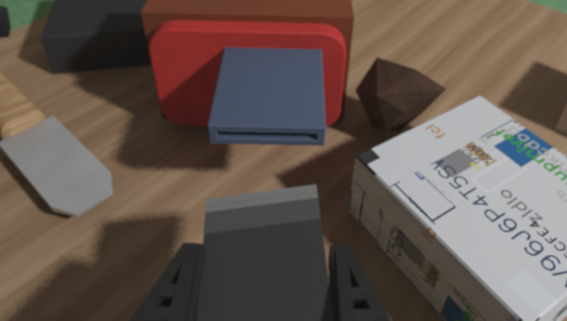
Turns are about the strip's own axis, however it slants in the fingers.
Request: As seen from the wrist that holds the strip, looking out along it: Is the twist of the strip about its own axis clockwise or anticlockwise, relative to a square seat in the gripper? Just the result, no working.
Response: Anticlockwise

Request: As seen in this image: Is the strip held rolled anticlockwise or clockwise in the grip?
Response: Anticlockwise

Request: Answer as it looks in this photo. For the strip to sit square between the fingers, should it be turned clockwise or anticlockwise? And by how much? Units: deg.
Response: Clockwise, 7.6°
